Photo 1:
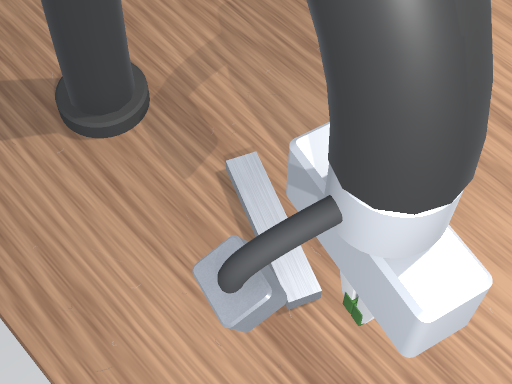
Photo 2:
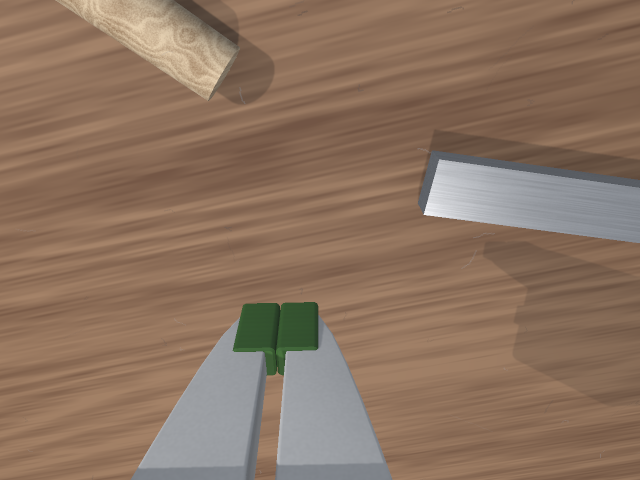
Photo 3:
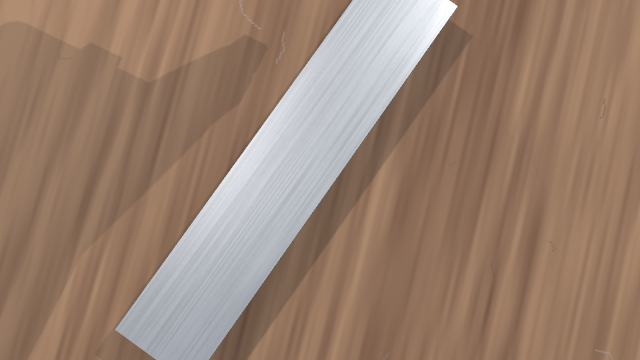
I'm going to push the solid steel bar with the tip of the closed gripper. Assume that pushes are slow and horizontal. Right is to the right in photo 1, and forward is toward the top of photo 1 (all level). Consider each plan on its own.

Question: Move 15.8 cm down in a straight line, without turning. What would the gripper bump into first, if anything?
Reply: The table

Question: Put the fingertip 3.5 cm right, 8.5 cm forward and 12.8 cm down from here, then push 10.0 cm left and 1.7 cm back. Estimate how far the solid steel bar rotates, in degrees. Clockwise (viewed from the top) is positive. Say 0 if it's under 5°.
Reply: 35

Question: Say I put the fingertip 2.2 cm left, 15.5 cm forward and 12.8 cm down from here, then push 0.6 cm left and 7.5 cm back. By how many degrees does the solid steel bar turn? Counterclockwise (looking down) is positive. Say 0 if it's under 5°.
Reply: -11

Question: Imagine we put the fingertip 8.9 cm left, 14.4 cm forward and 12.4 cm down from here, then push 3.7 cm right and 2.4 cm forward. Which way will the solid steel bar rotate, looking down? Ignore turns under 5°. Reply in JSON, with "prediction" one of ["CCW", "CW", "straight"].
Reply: {"prediction": "CW"}

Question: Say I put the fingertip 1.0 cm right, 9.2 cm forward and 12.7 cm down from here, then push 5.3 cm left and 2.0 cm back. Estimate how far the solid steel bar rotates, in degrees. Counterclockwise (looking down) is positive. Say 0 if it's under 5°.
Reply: -22

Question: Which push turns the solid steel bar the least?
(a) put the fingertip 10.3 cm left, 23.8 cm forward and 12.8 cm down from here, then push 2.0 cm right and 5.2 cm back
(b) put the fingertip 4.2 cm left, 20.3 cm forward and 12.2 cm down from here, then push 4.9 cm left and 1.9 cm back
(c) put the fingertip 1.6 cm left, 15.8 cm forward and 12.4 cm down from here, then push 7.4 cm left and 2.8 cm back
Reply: (a)

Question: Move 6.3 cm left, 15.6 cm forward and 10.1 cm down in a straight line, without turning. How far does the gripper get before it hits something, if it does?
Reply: All the way

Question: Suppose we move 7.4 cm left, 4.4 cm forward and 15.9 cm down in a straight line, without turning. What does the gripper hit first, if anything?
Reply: The table

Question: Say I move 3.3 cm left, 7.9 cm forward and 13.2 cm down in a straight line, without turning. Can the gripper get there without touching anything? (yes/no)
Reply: no
